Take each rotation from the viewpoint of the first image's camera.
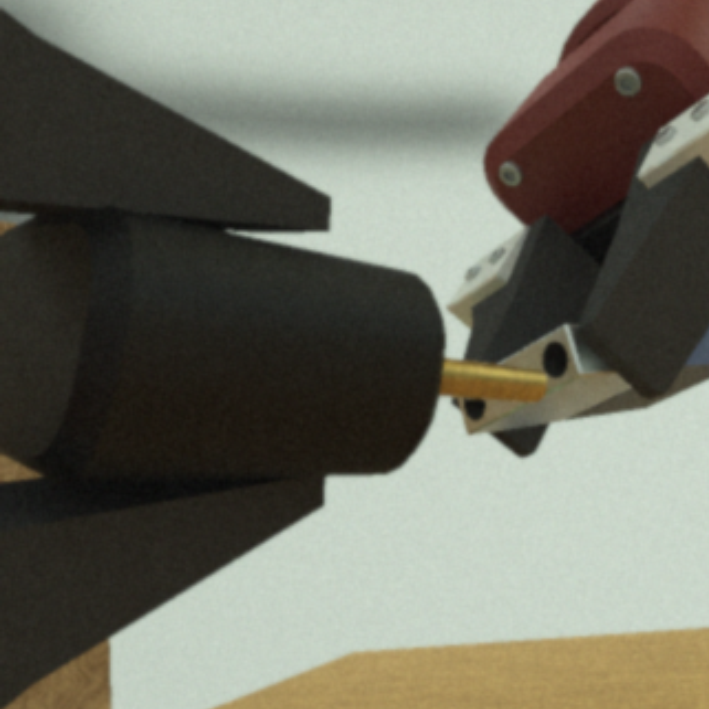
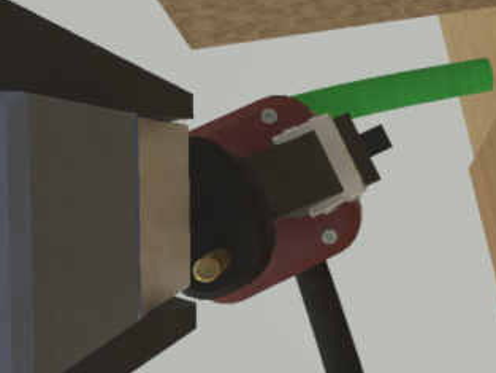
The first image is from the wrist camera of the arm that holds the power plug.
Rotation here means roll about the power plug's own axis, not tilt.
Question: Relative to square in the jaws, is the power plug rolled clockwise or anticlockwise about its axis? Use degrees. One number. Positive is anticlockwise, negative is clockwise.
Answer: 0

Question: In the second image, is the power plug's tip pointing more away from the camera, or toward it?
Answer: toward
